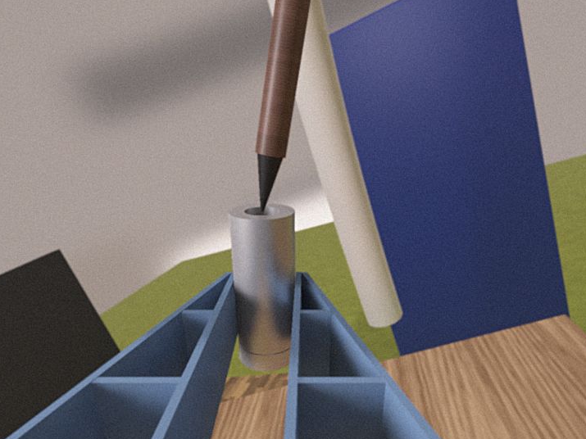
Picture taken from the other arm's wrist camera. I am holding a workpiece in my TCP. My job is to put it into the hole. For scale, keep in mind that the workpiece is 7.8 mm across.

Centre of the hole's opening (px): [261, 211]
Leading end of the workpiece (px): [262, 211]
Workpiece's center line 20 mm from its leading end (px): [273, 132]
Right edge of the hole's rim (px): [279, 210]
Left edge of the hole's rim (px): [244, 211]
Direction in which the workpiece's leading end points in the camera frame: [-0.18, 0.92, 0.35]
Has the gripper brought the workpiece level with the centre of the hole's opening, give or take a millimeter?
Yes
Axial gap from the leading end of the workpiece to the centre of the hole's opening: 0.2 mm
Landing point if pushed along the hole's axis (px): [262, 212]
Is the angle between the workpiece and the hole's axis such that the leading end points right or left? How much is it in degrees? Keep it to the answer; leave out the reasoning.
11 degrees left
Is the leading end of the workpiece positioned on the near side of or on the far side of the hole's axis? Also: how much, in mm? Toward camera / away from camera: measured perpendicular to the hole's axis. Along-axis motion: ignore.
1.3 mm to the near side
